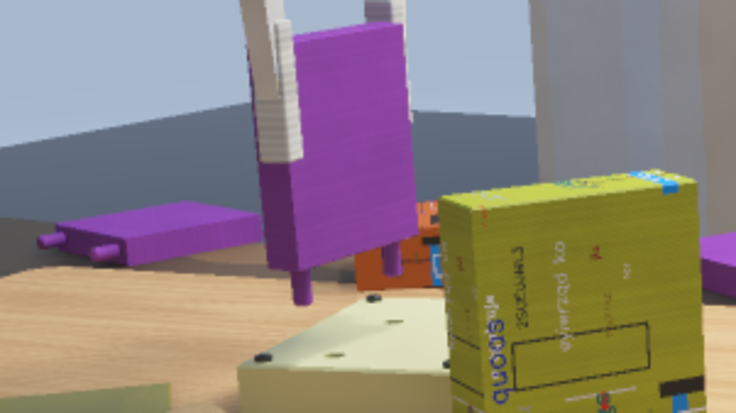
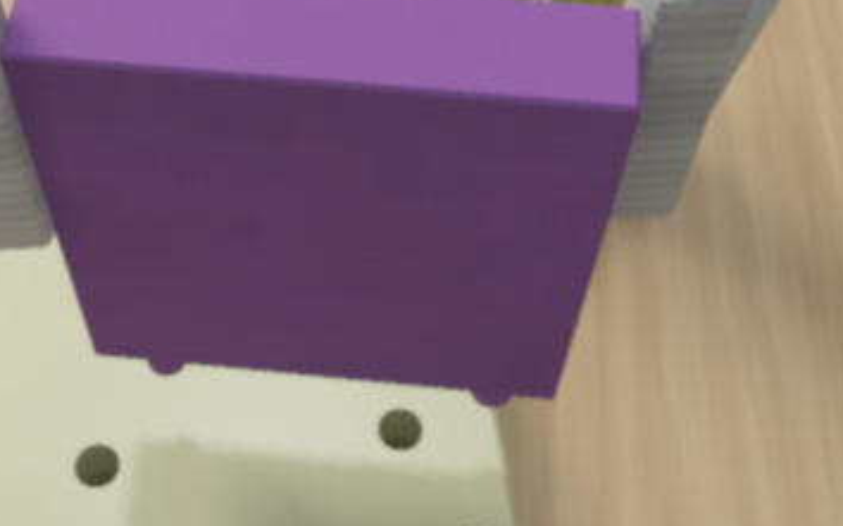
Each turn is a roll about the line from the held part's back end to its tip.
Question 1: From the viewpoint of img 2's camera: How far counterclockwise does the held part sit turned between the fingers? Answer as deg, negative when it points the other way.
-9

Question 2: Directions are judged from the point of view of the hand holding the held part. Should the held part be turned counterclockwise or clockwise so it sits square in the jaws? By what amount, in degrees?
counterclockwise, 9°
